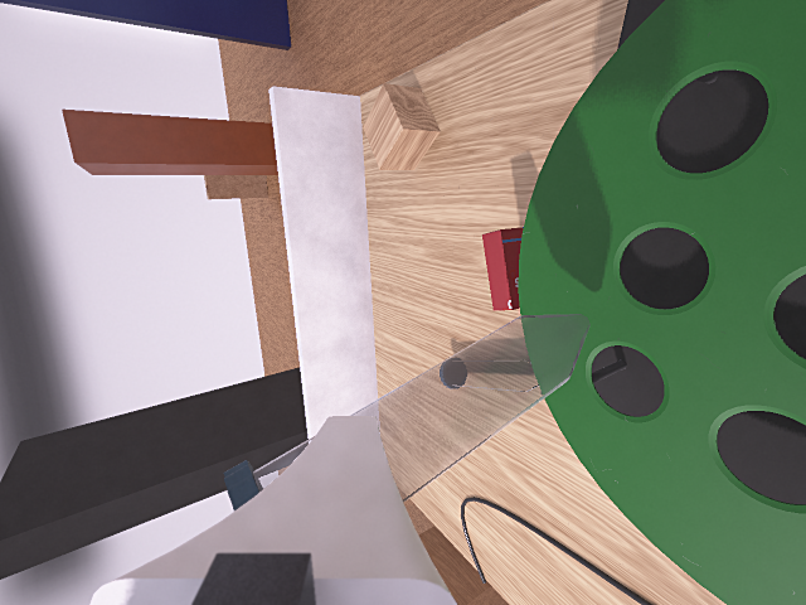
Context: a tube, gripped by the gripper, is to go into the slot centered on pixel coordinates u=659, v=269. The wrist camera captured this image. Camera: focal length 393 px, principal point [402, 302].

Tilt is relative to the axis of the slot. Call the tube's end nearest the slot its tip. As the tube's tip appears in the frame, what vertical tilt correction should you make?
Tip tilted down

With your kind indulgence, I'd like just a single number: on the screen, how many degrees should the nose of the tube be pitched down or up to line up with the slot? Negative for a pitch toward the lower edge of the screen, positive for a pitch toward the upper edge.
-11.3°

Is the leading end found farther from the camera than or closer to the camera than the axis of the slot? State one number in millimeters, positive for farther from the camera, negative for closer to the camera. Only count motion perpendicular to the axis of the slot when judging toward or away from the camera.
27.1

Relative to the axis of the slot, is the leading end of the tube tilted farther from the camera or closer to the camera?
closer
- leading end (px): [581, 322]
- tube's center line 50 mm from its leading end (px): [490, 382]
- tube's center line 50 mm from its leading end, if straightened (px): [490, 352]
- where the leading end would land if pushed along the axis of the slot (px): [601, 315]
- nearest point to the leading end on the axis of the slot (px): [639, 274]
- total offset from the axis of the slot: 29.1 mm
